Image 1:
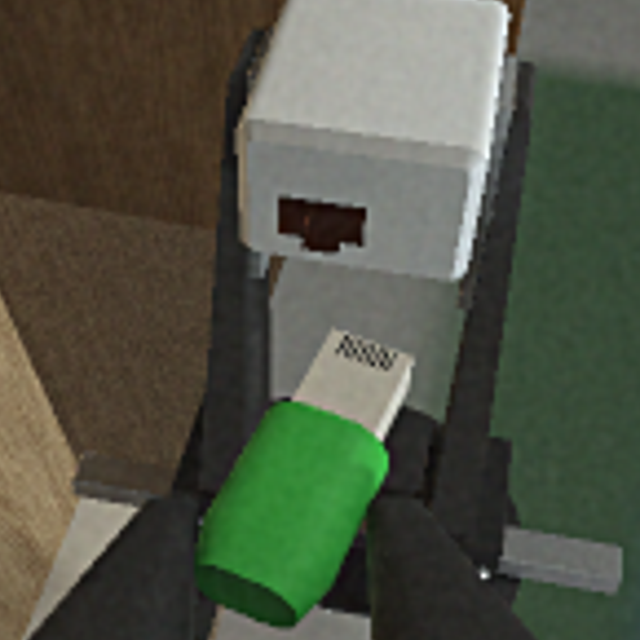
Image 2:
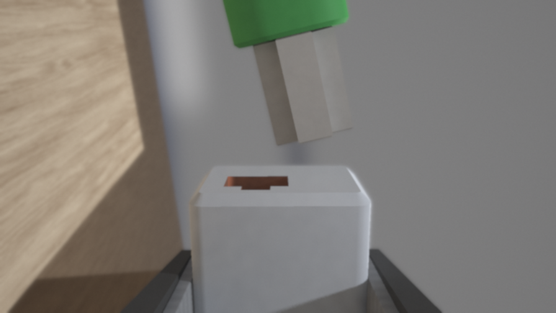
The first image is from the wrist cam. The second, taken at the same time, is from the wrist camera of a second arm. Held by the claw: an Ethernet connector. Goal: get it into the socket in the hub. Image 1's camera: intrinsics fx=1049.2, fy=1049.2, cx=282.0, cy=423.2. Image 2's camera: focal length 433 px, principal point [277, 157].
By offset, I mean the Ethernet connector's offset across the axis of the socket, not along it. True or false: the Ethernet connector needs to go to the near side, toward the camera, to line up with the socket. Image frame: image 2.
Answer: False
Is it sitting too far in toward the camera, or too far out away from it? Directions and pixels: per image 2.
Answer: Too far in toward the camera
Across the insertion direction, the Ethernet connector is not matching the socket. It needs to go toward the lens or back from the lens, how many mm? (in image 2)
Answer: Back from the lens, 12.6 mm.
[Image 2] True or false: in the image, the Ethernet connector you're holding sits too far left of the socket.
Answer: False
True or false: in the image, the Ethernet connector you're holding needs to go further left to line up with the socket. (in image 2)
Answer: True
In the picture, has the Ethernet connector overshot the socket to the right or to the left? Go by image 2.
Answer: It has overshot to the right.
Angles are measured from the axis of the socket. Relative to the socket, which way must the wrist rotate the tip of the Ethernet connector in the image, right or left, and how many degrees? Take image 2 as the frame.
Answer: Left, 13 degrees
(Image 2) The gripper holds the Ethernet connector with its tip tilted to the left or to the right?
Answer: The tip is tilted to the right.
